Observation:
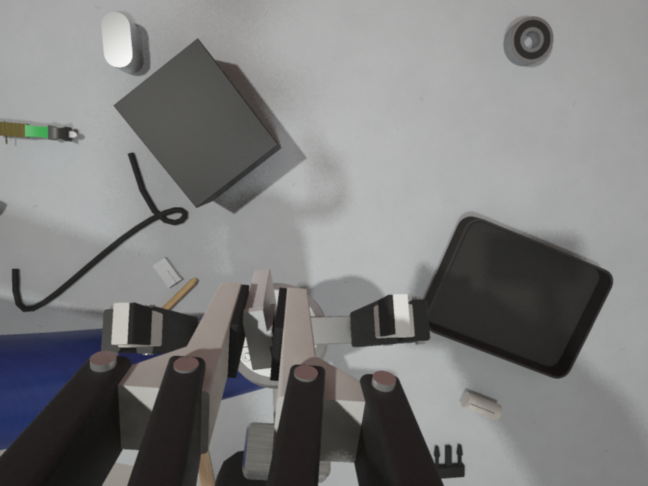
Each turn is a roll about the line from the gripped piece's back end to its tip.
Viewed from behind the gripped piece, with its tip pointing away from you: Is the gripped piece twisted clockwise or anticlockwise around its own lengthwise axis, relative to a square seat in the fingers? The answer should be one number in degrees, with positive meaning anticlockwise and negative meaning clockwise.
13
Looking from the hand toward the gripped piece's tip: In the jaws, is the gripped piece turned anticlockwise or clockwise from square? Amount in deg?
anticlockwise, 13 degrees
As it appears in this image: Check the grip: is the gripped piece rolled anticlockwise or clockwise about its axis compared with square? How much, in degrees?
anticlockwise, 13 degrees
